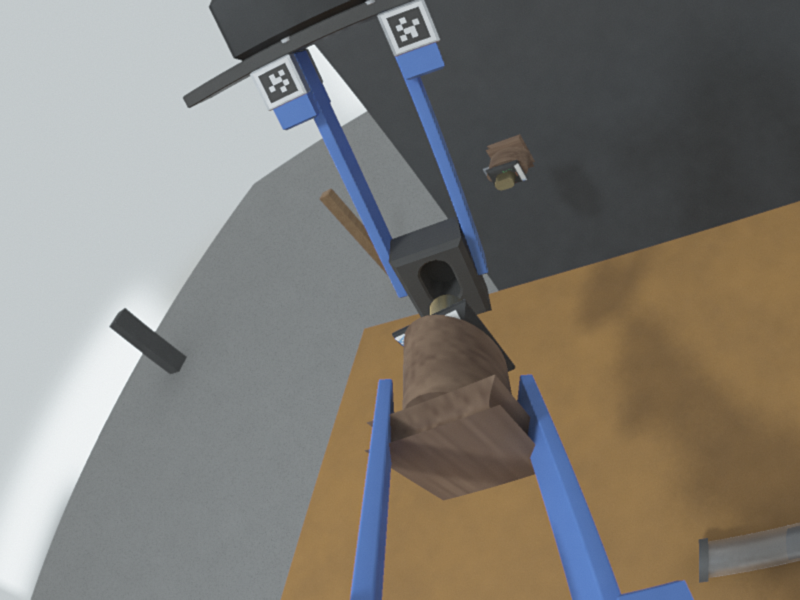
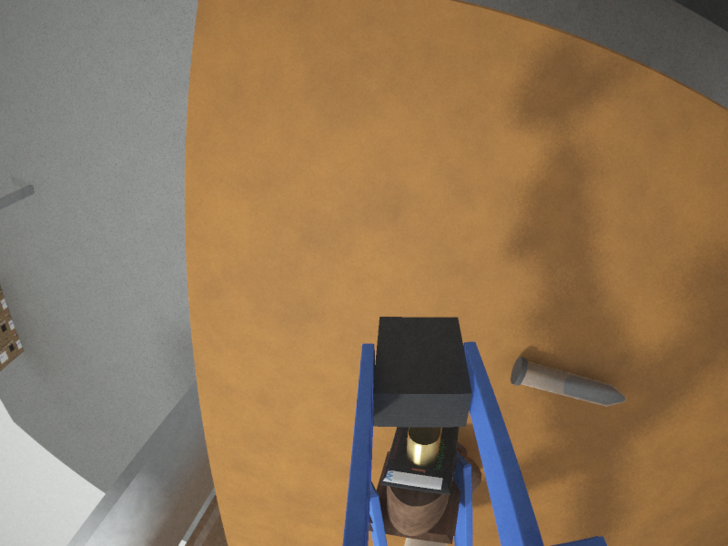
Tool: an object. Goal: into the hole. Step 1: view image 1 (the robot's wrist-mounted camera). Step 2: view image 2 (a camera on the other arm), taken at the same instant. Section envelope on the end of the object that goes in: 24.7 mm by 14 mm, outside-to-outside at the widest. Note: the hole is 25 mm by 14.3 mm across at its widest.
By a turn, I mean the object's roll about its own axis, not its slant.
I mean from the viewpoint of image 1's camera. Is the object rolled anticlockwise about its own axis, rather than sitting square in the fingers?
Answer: yes

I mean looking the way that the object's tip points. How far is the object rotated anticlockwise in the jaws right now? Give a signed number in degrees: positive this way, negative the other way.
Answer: 31.7

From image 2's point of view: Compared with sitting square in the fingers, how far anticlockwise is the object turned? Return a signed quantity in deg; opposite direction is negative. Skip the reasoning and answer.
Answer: -31.7

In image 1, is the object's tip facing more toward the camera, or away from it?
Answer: away

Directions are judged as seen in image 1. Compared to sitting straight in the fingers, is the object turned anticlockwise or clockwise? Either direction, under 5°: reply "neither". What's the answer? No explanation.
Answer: anticlockwise
